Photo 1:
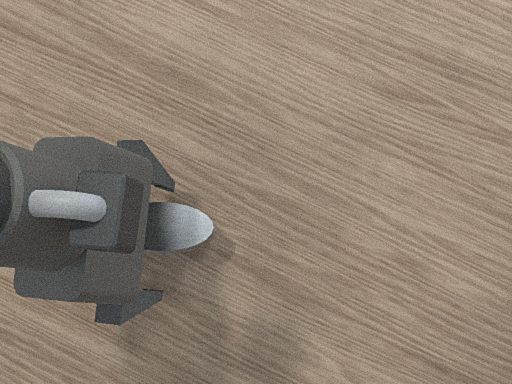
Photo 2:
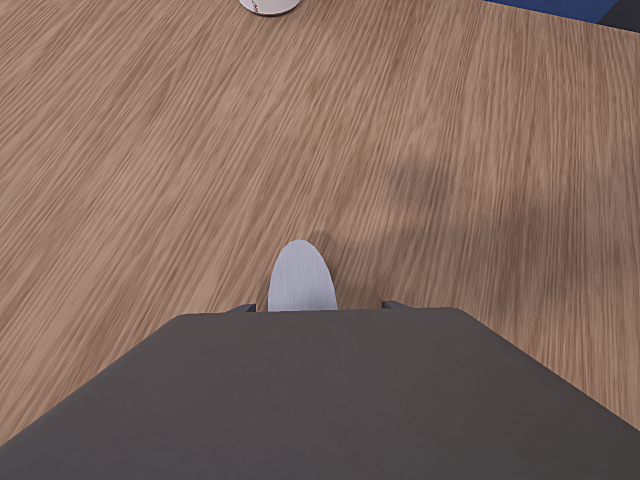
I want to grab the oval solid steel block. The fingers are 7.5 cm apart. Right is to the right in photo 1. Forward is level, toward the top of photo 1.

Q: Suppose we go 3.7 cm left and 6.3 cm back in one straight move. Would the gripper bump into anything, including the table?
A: Yes.
